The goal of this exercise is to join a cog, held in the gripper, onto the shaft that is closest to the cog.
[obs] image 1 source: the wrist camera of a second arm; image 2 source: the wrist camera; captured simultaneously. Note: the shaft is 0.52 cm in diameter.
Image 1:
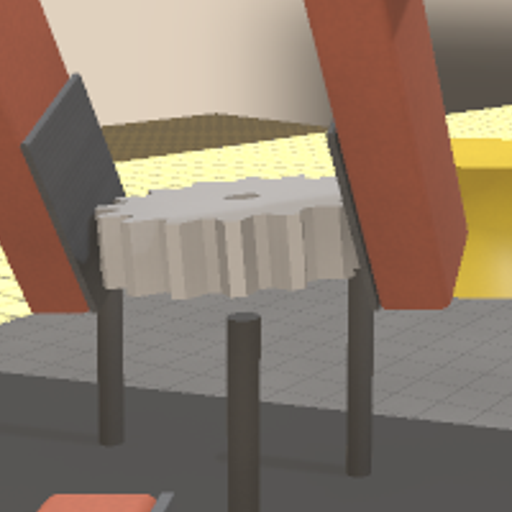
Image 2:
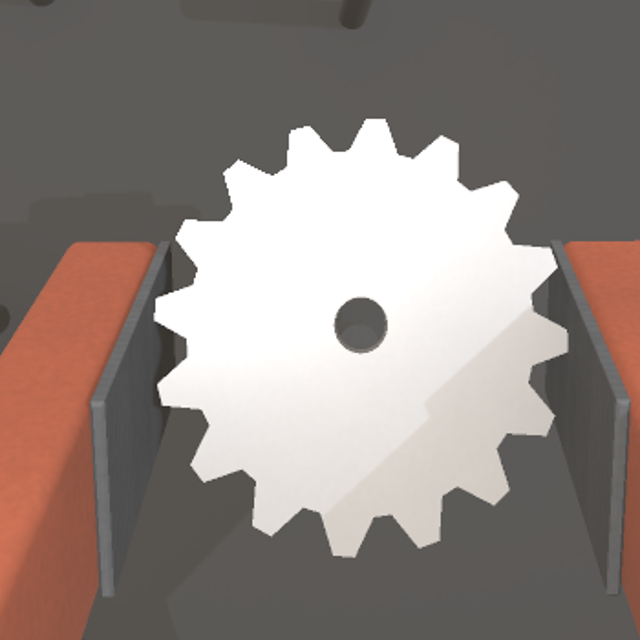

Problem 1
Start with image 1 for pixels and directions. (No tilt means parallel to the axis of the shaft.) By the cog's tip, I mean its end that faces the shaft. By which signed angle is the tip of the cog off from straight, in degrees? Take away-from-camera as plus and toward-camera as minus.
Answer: -2°
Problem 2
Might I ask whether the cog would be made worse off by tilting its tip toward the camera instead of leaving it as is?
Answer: Yes
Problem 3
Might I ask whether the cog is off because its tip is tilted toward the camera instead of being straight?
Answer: Yes
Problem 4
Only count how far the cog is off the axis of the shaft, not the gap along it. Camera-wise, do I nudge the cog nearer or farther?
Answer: nearer
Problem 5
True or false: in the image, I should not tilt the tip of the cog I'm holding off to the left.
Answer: False
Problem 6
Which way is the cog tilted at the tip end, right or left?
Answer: Right
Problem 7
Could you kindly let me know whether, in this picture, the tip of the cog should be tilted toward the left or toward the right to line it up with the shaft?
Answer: The tip should be tilted toward the left.
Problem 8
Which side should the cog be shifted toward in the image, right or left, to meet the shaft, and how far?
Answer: Left, 0.6 mm
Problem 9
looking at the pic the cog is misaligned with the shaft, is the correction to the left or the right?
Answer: to the left
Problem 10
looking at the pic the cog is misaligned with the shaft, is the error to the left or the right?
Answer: to the right
